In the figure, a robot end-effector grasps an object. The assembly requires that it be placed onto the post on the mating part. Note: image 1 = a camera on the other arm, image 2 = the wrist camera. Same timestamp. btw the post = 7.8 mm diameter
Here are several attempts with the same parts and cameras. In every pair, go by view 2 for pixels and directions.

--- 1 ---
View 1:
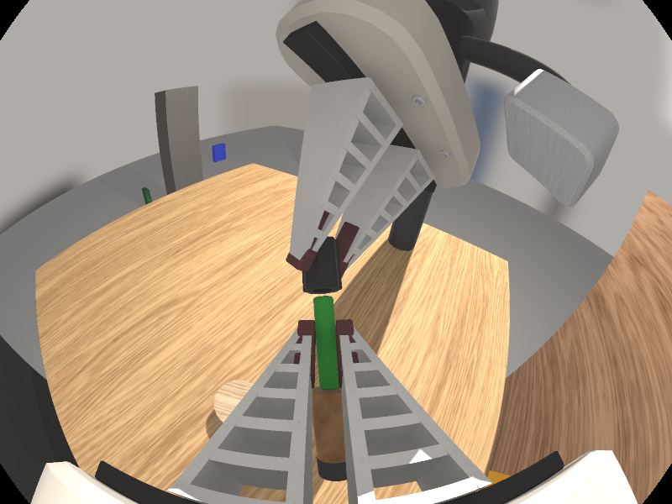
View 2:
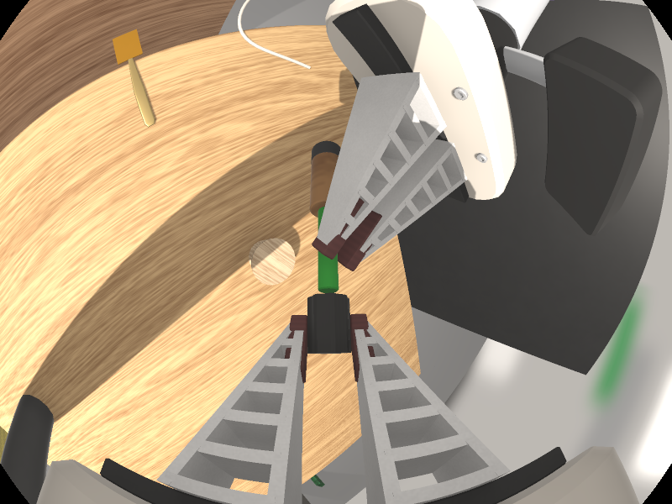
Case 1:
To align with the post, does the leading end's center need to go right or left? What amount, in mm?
0.0 mm
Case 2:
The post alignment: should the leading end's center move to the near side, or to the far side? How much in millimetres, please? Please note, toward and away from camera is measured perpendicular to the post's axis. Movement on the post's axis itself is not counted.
0.0 mm
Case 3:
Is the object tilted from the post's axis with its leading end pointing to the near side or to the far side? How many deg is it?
0 deg

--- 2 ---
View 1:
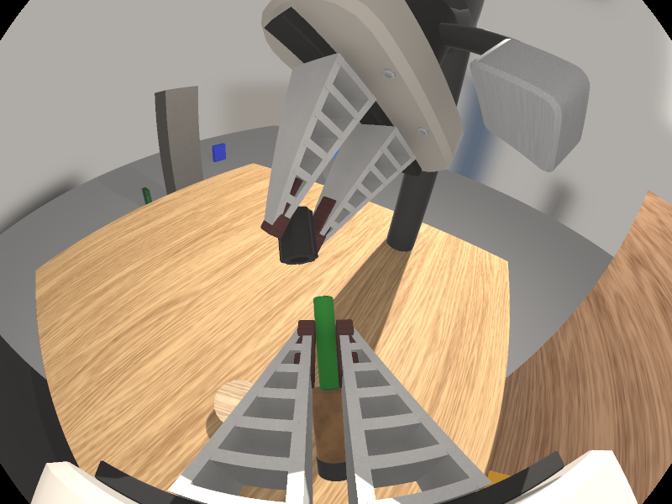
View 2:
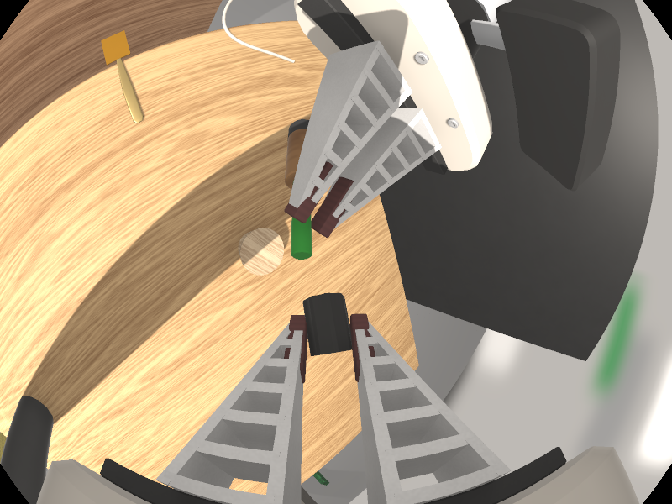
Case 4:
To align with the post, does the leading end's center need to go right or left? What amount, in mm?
left, 7.5 mm
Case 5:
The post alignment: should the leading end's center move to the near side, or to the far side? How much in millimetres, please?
near side, 4.7 mm
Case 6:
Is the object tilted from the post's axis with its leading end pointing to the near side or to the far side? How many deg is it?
0 deg
